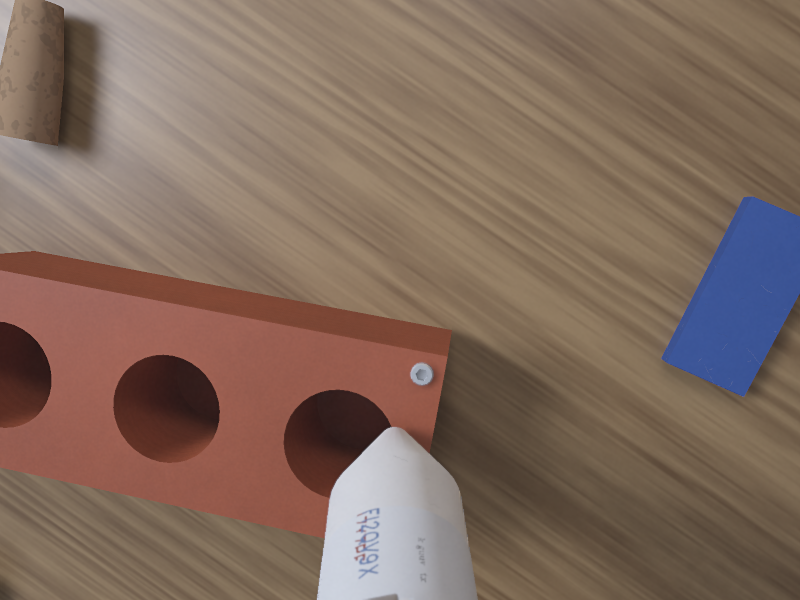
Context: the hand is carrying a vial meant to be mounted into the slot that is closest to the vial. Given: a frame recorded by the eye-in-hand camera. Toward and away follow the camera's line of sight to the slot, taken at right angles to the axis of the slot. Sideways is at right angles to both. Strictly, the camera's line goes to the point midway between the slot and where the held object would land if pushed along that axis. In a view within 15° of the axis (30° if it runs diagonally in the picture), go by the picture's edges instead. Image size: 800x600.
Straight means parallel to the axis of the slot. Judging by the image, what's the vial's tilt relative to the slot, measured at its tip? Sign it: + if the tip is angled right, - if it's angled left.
-12°
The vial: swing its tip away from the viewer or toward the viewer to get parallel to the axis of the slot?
away
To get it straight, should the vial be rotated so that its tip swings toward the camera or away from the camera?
Away from the camera
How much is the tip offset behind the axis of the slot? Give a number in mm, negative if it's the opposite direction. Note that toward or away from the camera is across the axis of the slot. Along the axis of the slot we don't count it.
-9
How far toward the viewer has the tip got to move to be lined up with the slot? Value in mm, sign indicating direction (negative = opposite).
-9
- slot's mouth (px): (339,445)
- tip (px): (394,439)
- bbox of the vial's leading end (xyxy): [380, 427, 408, 451]
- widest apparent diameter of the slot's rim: 113 px
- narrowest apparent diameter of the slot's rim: 107 px
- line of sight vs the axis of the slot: 22 deg
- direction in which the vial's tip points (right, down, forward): [-0.02, -0.37, 0.93]
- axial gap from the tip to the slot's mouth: 3 mm
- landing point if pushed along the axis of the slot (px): (395,435)
